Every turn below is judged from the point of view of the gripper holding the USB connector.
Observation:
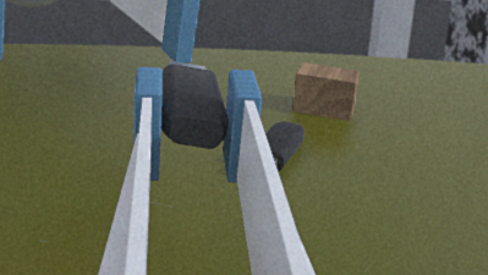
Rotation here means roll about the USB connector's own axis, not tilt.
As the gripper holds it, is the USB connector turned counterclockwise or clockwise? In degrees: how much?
Clockwise, 9°
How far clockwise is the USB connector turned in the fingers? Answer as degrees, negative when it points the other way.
9
